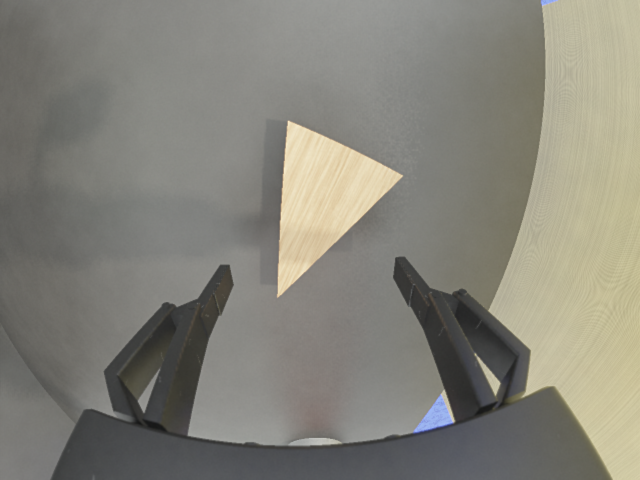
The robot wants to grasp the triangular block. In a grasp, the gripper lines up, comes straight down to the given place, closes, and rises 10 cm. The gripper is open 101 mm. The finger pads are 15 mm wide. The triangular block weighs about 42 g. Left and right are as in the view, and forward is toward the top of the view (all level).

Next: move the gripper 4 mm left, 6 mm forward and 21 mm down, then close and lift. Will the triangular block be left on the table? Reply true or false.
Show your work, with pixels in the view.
Open fingertips: (232, 251) and (380, 245)
Their height above the table: 13 mm
Way in: clear.
The fingers overlap it by 4 mm from their tips.
Width at the pads: 36 mm
Once gripped, the pads press on it about 20° from head-on.
Weight: about 42 g
Center of mass: (320, 200), 33 mm horizontally from the middle of where it's gripped
The pads can hold that.
Answer: false

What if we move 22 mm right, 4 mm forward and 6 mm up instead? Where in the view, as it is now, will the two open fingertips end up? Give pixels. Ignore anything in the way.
(264, 274) and (430, 264)

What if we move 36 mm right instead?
(288, 274) and (443, 264)
